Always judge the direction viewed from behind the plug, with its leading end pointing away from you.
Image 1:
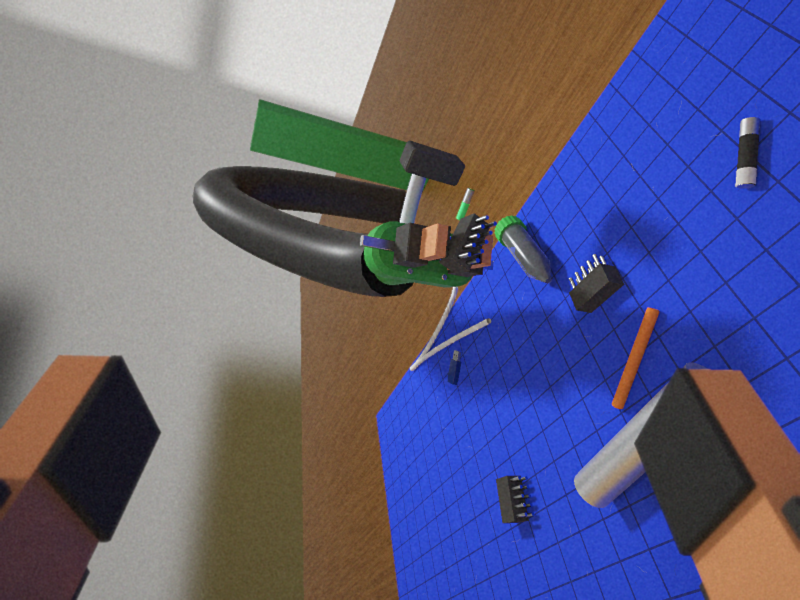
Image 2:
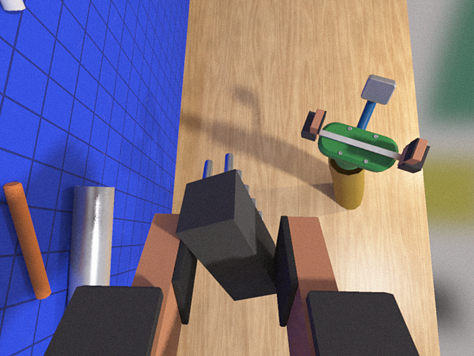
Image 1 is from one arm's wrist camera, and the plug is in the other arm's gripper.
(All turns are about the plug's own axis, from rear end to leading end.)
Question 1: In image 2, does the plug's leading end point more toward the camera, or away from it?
away
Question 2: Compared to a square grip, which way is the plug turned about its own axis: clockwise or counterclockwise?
counterclockwise
